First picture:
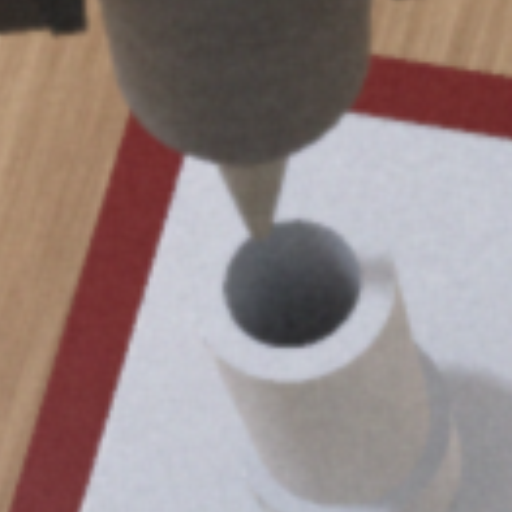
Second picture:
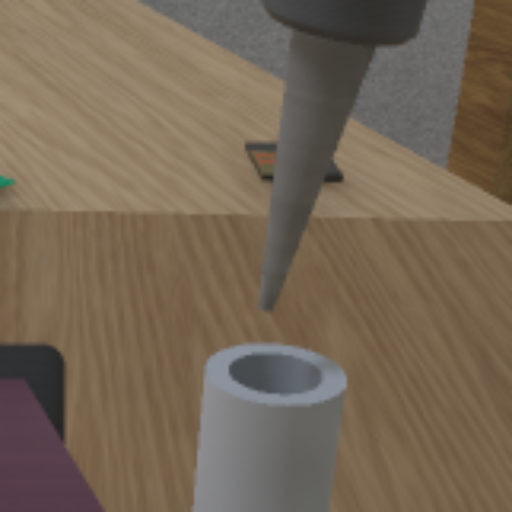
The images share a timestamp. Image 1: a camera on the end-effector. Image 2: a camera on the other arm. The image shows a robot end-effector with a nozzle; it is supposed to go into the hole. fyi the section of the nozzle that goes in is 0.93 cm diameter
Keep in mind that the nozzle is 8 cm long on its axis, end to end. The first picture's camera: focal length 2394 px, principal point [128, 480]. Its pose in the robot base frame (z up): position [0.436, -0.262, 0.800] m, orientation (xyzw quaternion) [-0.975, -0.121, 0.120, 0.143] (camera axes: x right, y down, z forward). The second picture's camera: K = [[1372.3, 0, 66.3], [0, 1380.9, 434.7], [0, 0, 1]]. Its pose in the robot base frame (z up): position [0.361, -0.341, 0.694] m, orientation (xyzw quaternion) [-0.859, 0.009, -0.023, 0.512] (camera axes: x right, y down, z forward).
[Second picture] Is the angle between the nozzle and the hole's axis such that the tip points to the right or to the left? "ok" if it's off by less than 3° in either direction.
Left
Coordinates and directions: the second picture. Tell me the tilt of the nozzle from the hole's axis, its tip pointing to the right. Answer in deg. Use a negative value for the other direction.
-7
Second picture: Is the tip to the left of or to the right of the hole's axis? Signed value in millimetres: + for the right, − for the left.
-2.0
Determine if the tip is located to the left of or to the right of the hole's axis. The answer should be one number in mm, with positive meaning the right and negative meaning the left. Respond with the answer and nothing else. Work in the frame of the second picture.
-2.0
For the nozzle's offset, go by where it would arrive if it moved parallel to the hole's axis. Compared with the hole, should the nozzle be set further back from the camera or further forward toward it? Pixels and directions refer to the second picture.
Further forward
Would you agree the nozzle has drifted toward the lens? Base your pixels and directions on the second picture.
No
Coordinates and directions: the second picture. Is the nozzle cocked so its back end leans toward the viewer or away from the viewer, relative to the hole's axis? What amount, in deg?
0°
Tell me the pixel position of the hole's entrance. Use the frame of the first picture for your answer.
[292, 283]
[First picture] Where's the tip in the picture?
[259, 229]
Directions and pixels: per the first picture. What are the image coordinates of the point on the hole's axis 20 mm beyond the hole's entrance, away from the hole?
[254, 177]
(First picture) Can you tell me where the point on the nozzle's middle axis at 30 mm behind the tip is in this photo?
[243, 68]
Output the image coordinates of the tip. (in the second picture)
[265, 308]
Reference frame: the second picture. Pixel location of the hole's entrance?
[275, 373]
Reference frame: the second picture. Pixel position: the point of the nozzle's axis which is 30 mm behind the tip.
[330, 51]
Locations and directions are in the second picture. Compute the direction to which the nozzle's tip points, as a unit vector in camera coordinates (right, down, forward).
[-0.16, 0.86, 0.49]
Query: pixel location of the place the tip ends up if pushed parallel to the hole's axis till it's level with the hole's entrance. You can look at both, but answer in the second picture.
[259, 369]
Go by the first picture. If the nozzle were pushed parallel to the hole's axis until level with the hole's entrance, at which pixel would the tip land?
[273, 268]
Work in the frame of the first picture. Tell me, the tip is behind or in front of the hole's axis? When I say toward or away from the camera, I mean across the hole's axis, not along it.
Behind
